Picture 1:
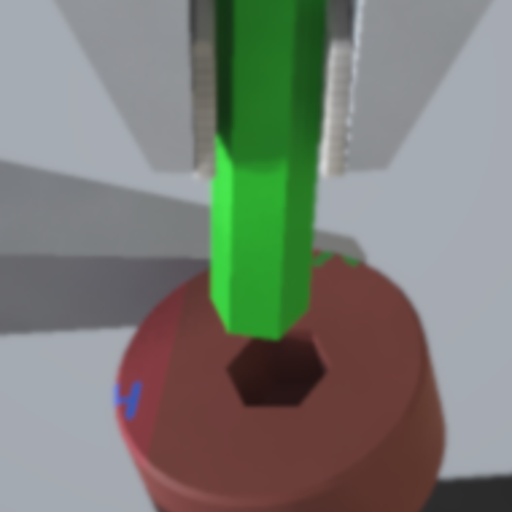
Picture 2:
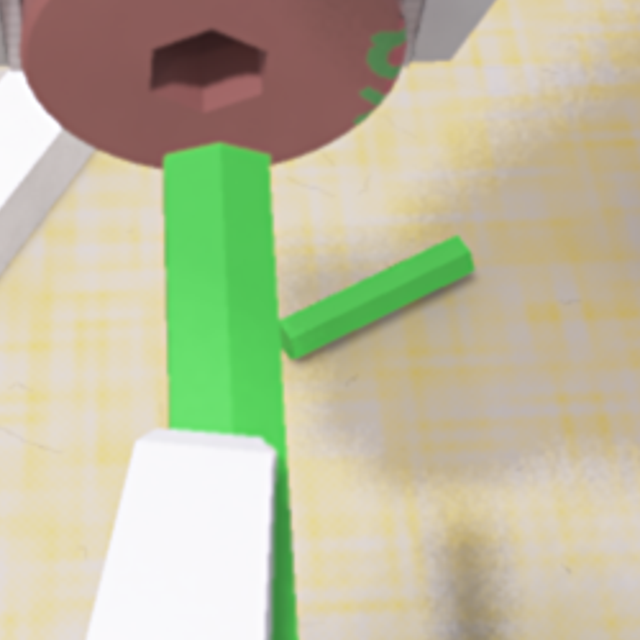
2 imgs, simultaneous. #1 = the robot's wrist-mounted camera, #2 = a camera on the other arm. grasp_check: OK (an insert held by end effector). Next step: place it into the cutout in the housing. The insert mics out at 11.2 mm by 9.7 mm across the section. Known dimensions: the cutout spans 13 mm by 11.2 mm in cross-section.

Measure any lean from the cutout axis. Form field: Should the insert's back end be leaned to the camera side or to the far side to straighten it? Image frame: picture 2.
The back end should be leaned 14° to the camera side.
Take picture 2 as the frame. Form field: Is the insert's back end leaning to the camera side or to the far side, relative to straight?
The back end leans 14° to the far side.
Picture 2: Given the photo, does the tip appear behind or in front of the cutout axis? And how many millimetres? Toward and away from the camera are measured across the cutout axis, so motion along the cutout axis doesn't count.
0.2 mm behind
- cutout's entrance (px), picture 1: [278, 367]
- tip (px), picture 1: [259, 303]
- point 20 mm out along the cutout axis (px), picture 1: [241, 256]
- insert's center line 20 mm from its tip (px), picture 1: [264, 180]
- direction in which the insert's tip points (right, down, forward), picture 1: [-0.02, 0.73, 0.68]
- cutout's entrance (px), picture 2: [207, 71]
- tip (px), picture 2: [215, 167]
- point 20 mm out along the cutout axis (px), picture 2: [214, 243]
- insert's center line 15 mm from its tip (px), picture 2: [221, 323]
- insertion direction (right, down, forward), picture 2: [-0.02, -0.73, 0.68]
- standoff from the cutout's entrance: 11.4 mm
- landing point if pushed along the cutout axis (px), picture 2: [211, 73]
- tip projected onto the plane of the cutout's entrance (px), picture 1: [280, 365]
